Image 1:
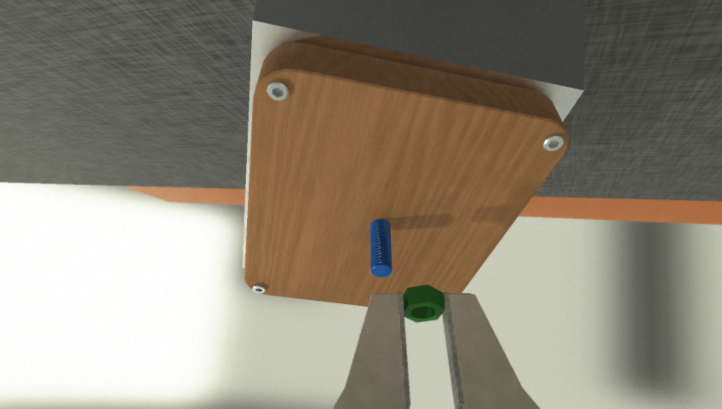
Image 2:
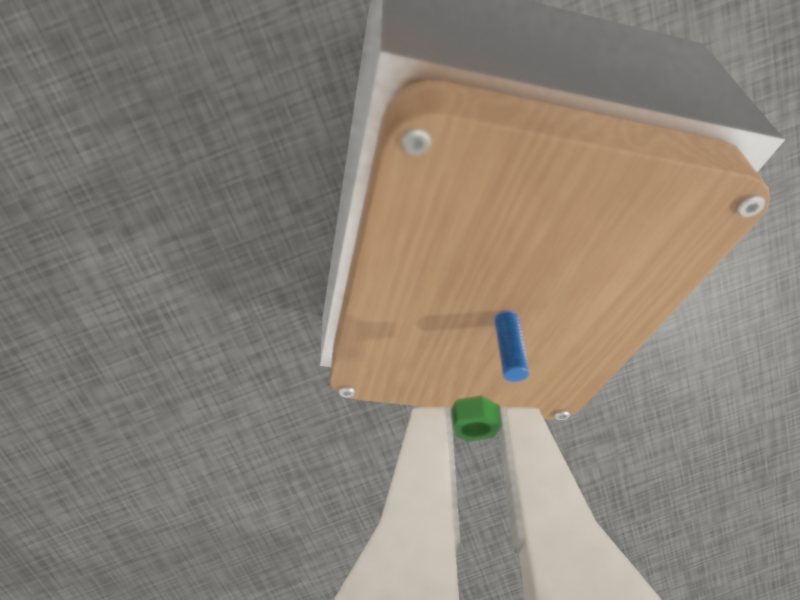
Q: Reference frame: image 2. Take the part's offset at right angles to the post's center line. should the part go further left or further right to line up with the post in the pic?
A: further right

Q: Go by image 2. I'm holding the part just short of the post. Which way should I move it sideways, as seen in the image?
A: Right.

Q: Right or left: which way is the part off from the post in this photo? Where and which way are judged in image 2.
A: It's off to the left.
